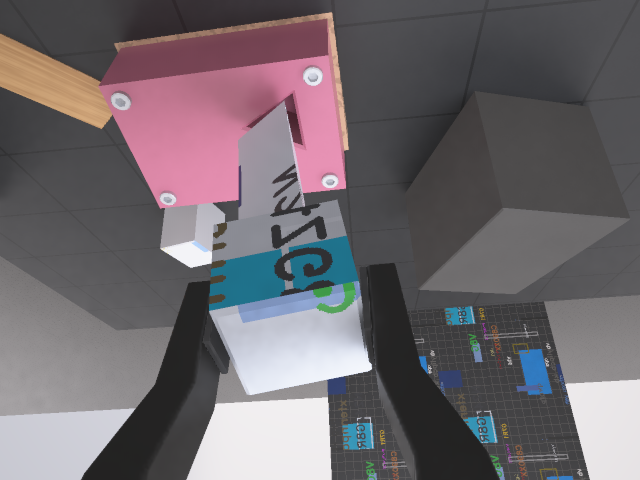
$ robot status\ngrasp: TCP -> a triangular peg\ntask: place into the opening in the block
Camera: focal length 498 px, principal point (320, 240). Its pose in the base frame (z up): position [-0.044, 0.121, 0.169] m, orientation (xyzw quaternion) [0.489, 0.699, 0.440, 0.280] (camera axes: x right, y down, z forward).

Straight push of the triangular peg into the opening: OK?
Not yet. Tilt the triangular peg's tail end 6 deg left and 8 deg to the far side, pivoting on its tip. Move the triangular peg 2.1 mm right and 1.8 mm to the far side. Then push it straight in.
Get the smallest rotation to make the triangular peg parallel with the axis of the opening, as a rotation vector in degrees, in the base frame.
[4, 9, 2]
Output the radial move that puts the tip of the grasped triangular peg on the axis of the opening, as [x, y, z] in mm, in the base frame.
[1.2, 2.4, 0.7]
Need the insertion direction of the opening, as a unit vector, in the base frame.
[0.25, 0.14, -0.96]
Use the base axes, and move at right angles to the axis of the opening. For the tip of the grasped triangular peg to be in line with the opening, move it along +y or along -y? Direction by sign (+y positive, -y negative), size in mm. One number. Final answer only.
2.4
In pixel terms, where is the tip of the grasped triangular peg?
(273, 132)
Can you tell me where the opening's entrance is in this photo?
(280, 124)
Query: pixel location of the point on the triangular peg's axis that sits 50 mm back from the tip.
(284, 228)
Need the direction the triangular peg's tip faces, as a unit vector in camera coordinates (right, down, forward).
[-0.13, -0.64, 0.76]
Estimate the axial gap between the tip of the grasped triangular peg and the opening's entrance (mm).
8.2 mm
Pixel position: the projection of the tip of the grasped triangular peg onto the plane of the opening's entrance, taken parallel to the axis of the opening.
(274, 118)
